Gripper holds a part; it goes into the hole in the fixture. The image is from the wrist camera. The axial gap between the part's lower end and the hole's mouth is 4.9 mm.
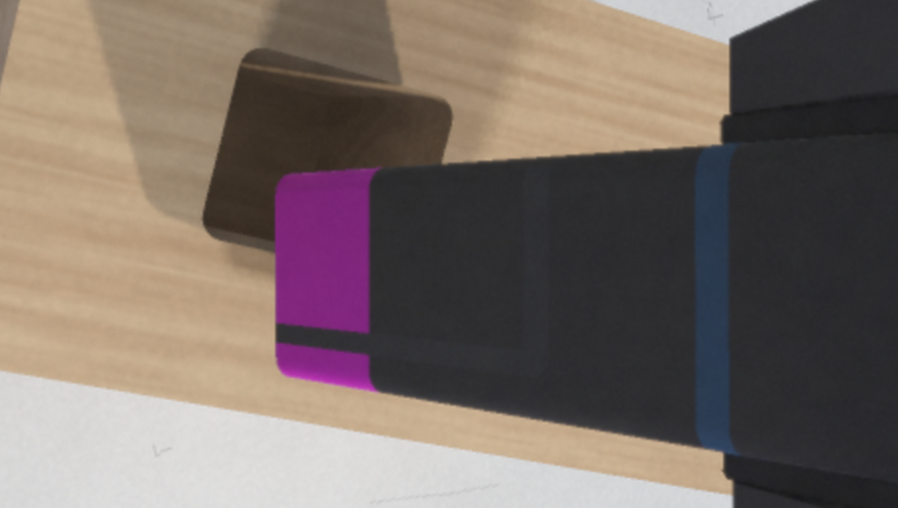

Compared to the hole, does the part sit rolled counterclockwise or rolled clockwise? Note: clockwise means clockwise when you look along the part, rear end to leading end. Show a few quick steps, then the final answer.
Across its leading end, its midline runs from [361, 185] to [361, 360]
Matched to the hole, that would run from [372, 187] to [350, 359]
So it's rolled about 10° counterclockwise
So: counterclockwise
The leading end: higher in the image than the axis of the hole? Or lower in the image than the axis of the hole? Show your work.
Leading end at [361, 273], hole at [330, 166]
Gap along the axis ≈ 4.9 mm
Pushed straight in, it lands at [327, 262]
Its miss has a component of 93.2 px down in the image
Scale that way ≈ 12.8 px/mm
Offset = 93.2 / 12.8 = 7.3 mm
So: lower
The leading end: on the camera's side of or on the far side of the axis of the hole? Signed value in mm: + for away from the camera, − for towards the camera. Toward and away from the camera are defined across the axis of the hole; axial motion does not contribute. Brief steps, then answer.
Leading end at [361, 273], hole at [330, 166]
Gap along the axis ≈ 4.9 mm
Pushed straight in, it lands at [327, 262]
Its miss has a component of 21.4 px away from the camera
Scale that way ≈ 11.42 px/mm
Offset = 21.4 / 11.42 = 1.9 mm
So: +1.9
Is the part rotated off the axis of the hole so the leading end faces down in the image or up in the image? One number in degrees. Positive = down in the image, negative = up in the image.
+11
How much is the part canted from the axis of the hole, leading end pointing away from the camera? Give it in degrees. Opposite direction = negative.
-15
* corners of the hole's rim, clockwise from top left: [244, 41], [458, 101], [410, 282], [196, 235]
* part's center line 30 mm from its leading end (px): [843, 295]
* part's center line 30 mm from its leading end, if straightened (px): [716, 389]
